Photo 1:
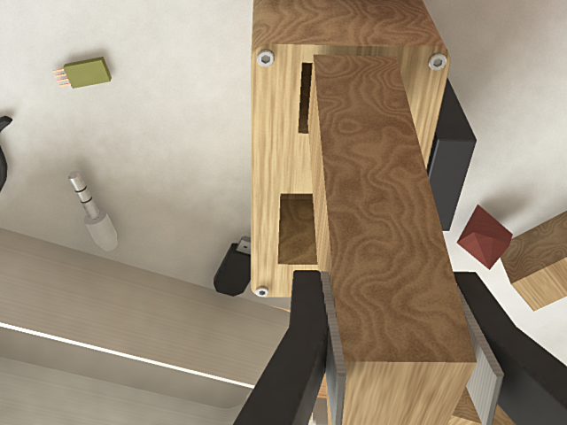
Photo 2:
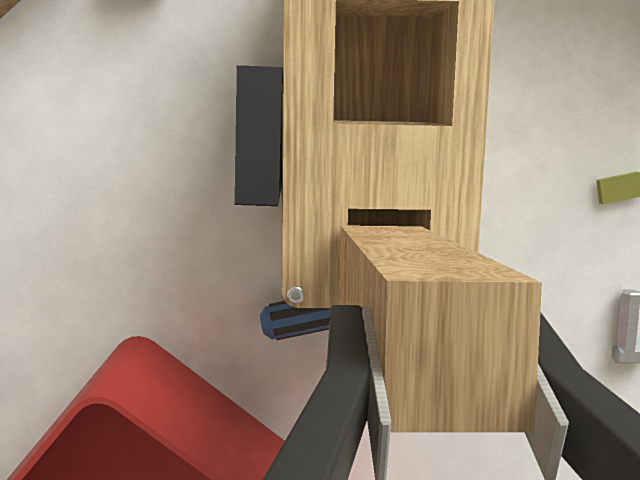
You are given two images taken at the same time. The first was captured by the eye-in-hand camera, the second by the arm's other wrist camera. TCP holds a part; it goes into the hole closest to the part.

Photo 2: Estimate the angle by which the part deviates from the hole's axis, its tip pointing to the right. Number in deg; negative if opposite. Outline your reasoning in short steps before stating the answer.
Tip at (380, 266)
50 mm back along its center line: (400, 289)
If it were straight, that would be at (399, 304)
The difference has a component of 1.2 px to the right
At about 3.27 px/mm, that's 1.2 / 3.27 = 0.4 mm
Its tail end leans asin(0.4 / 50) = 0° that way
Final answer: 0

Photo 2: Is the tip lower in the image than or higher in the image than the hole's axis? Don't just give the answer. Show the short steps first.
Tip at (380, 266), hole at (388, 250)
Gap along the axis ≈ 2.7 mm
Pushed straight in, it lands at (379, 264)
Its miss has a component of 14.6 px toward the bottom of the picture
Scale that way ≈ 2.58 px/mm
Offset = 14.6 / 2.58 = 5.7 mm
Final answer: Lower

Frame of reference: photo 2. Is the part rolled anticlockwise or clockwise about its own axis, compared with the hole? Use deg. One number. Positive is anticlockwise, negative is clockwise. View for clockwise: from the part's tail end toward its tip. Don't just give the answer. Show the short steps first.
Across its tip, its midline runs from (339, 265) to (420, 266)
Matched to the hole, that would run from (339, 265) to (420, 266)
So it's rolled about 0°
Final answer: 0

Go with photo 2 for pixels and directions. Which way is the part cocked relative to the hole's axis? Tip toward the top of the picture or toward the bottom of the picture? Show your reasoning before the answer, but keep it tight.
Tip at (380, 266)
50 mm back along its center line: (400, 289)
If it were straight, that would be at (399, 304)
The difference has a component of 14.2 px toward the top of the picture
At about 3.17 px/mm, that's 14.2 / 3.17 = 4.5 mm
Its tail end leans asin(4.5 / 50) = 5° that way, so its tip points toward the bottom of the picture
Final answer: Down

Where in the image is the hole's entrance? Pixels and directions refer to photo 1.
(339, 100)

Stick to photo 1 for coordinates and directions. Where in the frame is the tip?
(350, 90)

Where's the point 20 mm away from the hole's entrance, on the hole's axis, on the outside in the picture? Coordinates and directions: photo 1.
(344, 127)

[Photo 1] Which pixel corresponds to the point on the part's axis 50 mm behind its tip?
(363, 179)

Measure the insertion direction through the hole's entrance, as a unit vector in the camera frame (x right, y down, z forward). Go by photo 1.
[-0.02, -0.64, 0.76]

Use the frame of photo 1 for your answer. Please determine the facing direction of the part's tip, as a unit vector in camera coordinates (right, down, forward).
[-0.01, -0.71, 0.70]

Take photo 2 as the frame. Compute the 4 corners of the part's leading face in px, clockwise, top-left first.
(340, 225), (421, 226), (418, 306), (339, 305)

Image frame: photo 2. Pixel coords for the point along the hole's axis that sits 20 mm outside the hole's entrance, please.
(395, 261)

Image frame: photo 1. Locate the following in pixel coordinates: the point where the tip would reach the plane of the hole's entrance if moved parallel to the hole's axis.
(349, 87)
